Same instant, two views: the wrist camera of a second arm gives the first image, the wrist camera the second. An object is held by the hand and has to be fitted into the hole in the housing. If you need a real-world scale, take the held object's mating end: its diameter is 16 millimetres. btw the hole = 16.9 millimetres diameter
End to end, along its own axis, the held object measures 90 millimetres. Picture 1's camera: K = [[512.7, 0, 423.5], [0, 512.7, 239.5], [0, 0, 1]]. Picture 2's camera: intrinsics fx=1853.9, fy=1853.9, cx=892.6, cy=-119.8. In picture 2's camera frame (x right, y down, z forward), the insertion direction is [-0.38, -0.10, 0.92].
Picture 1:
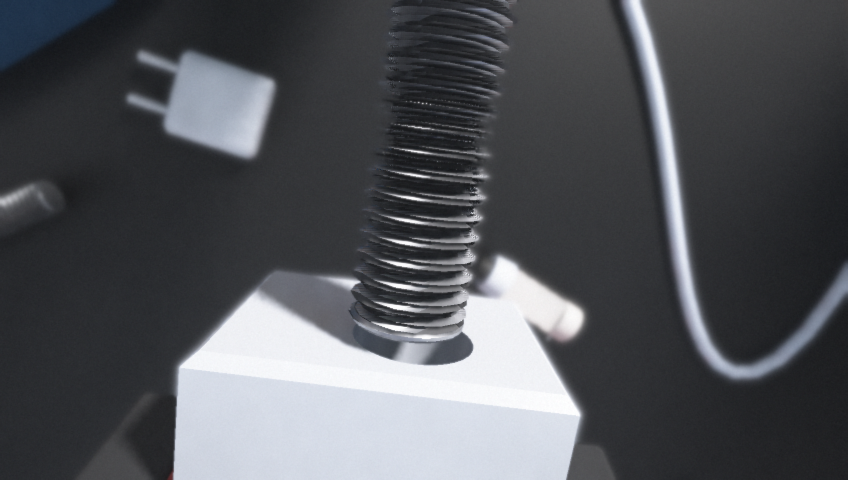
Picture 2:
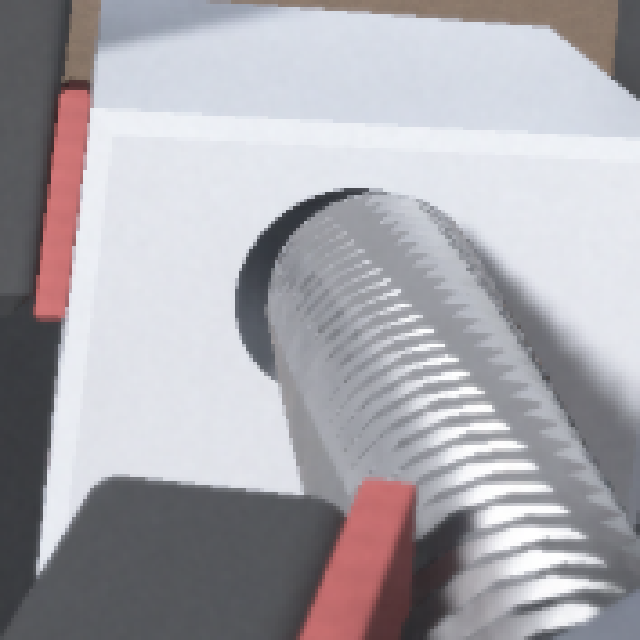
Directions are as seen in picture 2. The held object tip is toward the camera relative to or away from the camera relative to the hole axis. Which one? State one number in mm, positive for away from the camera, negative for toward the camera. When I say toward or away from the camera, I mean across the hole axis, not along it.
-0.6

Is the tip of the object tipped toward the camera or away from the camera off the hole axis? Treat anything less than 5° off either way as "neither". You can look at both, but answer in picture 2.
neither

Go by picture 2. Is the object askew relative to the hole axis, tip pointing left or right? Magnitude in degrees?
0.3° right
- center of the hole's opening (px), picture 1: [413, 336]
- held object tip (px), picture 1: [406, 320]
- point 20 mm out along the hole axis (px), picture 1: [434, 194]
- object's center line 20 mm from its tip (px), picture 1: [428, 173]
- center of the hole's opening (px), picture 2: [348, 294]
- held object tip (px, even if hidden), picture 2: [372, 289]
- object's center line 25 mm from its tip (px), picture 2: [418, 407]
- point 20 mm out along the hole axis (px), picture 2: [381, 383]
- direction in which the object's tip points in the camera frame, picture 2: [-0.38, -0.10, 0.92]
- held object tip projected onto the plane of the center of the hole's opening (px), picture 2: [368, 278]
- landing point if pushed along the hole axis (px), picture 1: [403, 339]
